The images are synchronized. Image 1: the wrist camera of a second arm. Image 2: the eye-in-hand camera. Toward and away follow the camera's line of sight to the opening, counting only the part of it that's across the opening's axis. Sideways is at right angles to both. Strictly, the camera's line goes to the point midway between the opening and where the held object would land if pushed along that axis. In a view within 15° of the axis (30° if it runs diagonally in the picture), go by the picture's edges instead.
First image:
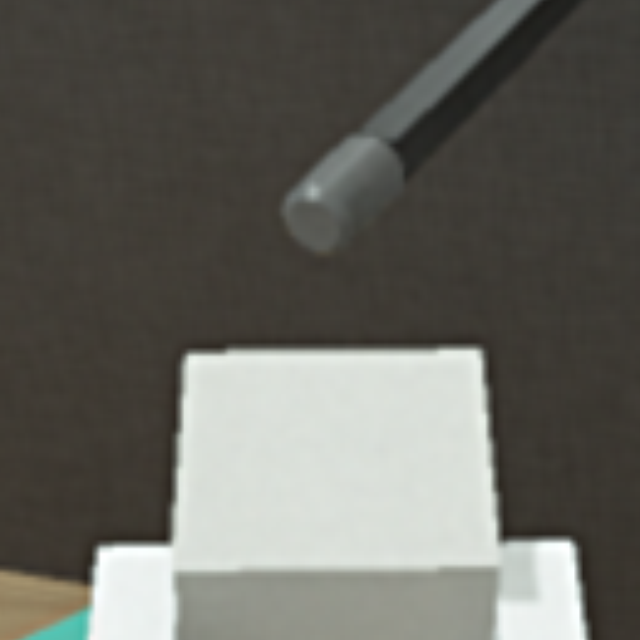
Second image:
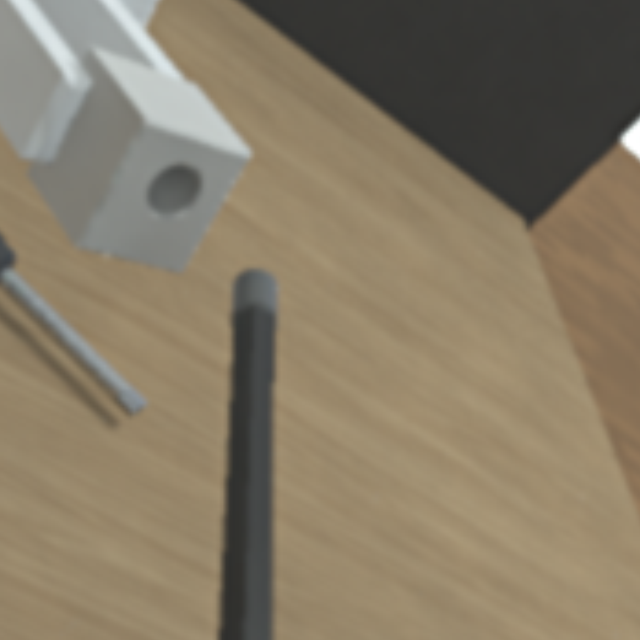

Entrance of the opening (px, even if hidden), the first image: (328, 440)
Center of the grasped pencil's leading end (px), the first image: (313, 225)
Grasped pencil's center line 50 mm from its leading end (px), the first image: (526, 16)
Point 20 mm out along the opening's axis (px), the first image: (327, 290)
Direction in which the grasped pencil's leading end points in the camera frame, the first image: [-0.47, 0.53, -0.70]
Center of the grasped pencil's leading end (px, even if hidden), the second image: (255, 286)
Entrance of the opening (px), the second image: (174, 191)
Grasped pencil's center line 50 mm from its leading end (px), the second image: (250, 462)
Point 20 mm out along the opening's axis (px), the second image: (224, 257)
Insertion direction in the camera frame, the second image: [-0.45, -0.70, 0.55]
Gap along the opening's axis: 28.8 mm
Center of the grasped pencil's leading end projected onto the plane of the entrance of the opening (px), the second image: (182, 189)
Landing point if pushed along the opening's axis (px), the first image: (313, 434)

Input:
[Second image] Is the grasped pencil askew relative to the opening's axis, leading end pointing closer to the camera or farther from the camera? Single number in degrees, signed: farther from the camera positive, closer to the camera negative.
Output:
24

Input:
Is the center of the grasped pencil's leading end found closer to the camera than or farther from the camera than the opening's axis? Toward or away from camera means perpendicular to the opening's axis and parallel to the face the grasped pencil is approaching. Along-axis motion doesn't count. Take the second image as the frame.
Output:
Farther

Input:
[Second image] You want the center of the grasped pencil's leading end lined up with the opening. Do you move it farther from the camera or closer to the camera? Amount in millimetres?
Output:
Closer, 0.8 mm

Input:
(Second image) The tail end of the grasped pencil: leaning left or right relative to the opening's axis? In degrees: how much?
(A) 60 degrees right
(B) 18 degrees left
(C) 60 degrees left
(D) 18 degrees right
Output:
B

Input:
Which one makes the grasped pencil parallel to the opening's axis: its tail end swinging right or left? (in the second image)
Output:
Right

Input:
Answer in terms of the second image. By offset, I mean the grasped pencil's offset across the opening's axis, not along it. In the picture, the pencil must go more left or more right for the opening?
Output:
More left
